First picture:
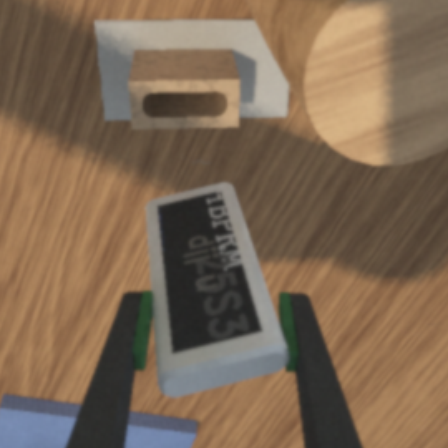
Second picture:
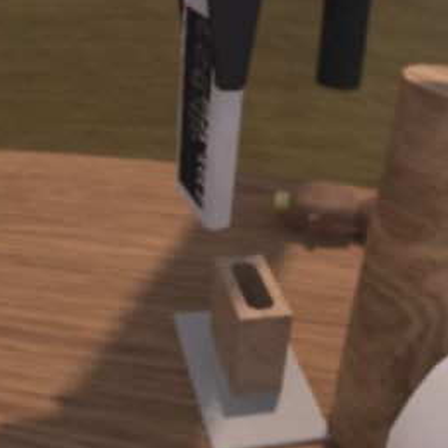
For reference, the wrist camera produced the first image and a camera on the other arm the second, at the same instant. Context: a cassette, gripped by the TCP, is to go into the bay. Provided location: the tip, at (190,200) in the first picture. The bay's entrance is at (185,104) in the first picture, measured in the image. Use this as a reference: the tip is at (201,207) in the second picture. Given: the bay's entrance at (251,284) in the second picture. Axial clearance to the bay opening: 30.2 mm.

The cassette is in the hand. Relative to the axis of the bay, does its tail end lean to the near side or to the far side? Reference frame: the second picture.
near side
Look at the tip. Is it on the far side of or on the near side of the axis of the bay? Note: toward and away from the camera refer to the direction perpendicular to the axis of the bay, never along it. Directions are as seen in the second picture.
near side
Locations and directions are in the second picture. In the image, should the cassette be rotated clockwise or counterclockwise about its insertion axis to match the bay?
clockwise
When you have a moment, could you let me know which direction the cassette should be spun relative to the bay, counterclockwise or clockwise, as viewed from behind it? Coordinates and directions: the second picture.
Clockwise
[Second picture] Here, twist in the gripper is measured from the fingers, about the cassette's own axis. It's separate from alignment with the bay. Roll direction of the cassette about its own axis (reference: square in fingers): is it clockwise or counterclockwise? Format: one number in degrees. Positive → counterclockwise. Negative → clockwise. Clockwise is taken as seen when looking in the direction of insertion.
11
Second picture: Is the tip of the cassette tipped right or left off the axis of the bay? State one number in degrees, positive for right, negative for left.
-1
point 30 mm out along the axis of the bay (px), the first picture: (186,146)
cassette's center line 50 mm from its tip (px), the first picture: (214,320)
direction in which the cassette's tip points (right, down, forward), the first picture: [-0.15, -0.49, 0.86]
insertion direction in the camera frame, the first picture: [-0.06, -0.49, 0.87]
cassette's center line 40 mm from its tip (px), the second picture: (210,83)
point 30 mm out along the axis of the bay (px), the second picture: (259,203)
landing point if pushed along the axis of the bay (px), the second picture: (198,290)
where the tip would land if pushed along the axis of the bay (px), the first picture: (188,152)
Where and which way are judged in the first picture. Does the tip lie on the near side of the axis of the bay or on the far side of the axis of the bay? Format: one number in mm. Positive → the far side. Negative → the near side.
18.1
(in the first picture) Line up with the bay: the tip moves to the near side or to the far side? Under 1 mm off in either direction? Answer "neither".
near side
